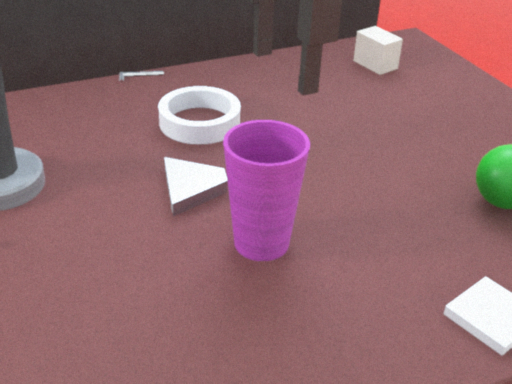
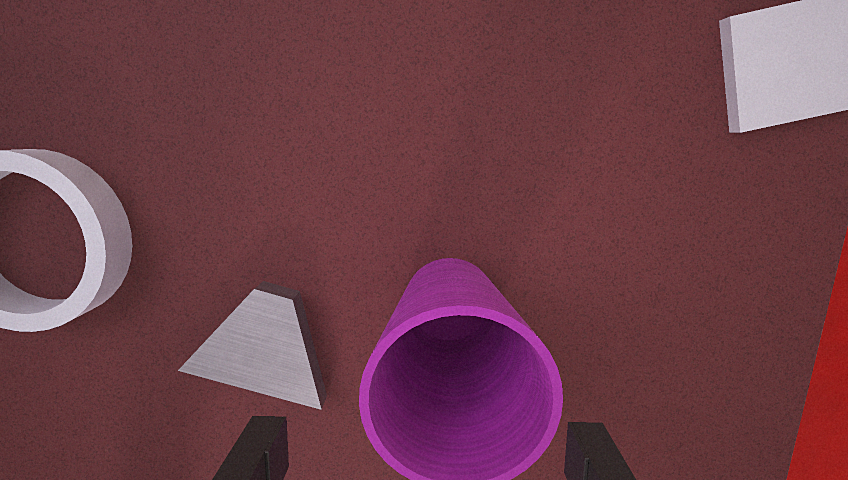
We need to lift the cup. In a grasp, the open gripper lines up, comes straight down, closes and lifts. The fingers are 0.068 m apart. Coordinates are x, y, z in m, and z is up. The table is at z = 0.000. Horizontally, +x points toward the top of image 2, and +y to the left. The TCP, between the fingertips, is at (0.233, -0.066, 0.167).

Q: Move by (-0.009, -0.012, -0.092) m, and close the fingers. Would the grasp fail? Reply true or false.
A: true
